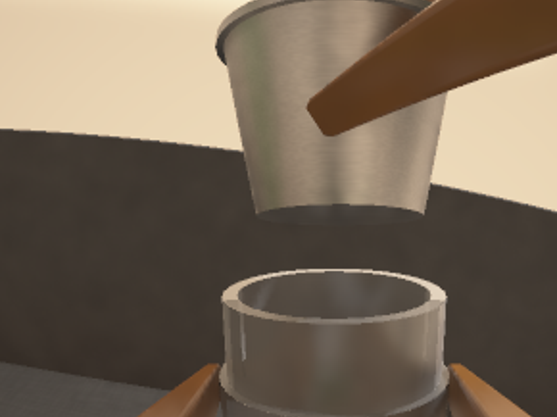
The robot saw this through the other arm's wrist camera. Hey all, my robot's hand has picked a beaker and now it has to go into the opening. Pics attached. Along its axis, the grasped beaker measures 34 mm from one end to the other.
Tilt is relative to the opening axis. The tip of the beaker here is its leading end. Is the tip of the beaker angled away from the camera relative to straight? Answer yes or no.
no
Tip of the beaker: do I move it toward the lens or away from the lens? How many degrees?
Away from the lens, 13.8°
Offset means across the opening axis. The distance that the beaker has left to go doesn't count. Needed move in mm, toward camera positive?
6.2 mm
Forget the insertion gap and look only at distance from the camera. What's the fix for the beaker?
Move it toward the camera.
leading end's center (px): [339, 216]
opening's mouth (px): [334, 291]
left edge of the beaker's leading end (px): [257, 217]
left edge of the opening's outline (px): [238, 291]
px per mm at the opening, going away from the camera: 1.4
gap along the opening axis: 12.6 mm
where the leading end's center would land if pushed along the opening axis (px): [339, 283]
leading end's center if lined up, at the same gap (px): [334, 220]
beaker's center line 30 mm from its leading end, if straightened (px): [340, 53]
